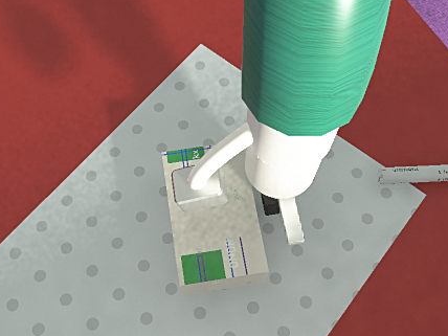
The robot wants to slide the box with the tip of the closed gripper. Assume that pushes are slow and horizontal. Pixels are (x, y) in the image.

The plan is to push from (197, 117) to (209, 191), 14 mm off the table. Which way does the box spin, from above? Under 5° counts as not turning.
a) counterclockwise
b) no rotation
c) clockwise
b
